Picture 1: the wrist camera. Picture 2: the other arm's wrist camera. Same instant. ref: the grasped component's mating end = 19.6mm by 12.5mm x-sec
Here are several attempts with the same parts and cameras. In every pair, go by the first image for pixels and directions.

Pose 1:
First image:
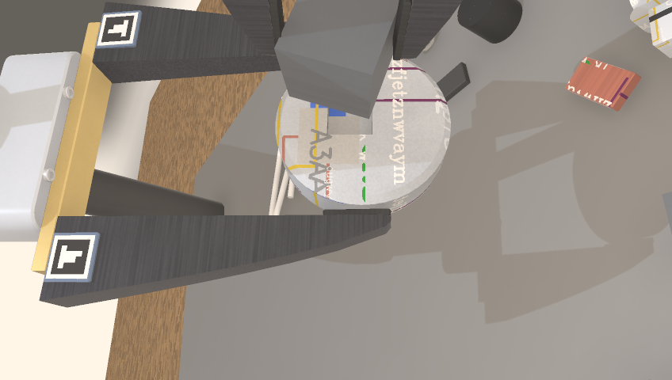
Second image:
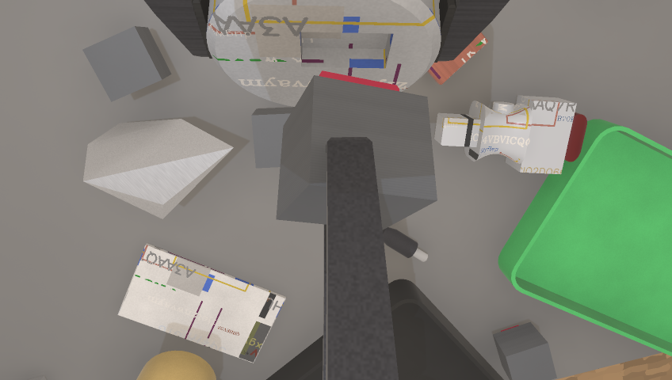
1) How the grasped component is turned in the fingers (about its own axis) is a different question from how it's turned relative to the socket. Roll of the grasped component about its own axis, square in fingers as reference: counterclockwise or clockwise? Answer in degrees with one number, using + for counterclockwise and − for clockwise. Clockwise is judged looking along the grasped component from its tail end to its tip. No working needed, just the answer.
-17.9
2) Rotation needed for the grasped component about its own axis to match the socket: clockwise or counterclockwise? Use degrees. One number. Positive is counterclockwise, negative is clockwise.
+18.1
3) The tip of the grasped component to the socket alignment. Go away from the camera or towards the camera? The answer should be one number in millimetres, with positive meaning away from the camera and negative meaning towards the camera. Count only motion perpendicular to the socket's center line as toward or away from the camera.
-1.4
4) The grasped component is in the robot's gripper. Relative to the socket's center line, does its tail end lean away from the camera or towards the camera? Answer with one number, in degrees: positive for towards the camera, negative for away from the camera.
0.0
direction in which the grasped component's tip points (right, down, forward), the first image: [0.06, 0.35, 0.94]

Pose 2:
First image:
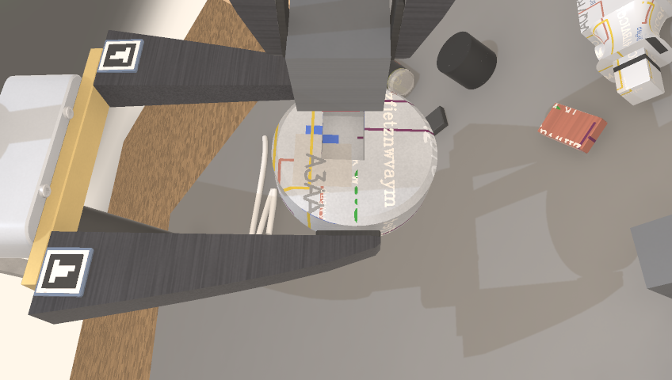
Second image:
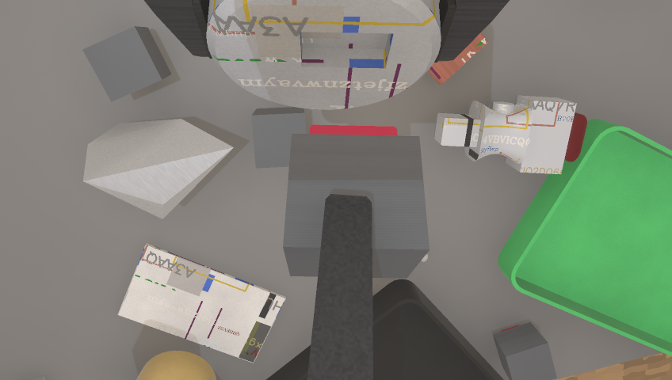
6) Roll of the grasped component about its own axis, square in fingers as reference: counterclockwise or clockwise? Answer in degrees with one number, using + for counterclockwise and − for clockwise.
0.0
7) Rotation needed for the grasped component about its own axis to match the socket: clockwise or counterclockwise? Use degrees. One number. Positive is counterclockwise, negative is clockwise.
0.0
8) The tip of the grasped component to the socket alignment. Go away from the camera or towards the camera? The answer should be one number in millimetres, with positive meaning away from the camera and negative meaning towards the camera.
-1.5
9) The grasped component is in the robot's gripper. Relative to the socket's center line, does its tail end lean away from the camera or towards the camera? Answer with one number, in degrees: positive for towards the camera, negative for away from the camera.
+0.3
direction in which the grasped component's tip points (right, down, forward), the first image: [0.05, 0.43, 0.90]
